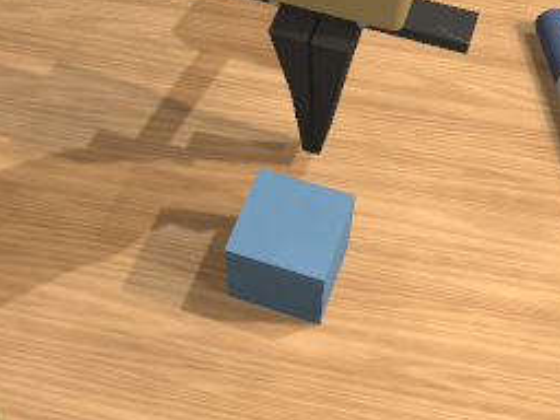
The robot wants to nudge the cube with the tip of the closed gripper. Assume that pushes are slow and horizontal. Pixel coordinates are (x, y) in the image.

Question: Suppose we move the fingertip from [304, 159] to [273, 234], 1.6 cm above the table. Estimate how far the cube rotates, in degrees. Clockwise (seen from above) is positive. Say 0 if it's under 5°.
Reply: -13
